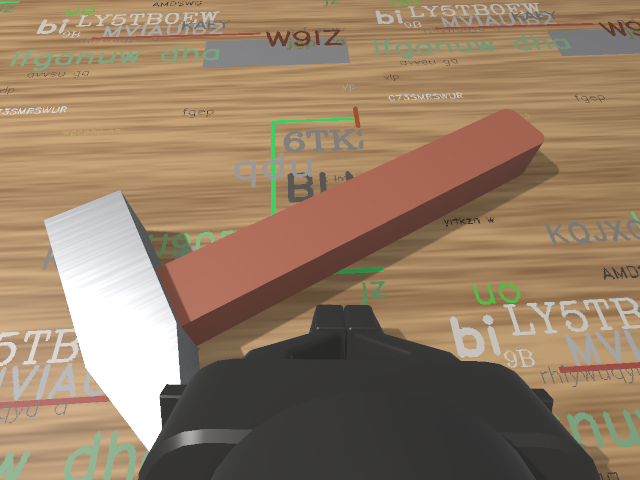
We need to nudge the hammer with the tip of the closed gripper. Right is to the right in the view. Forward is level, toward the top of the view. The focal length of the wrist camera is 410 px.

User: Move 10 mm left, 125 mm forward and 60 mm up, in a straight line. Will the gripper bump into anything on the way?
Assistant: Yes.

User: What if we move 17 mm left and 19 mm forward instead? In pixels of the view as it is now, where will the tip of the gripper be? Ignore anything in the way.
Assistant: (302, 285)
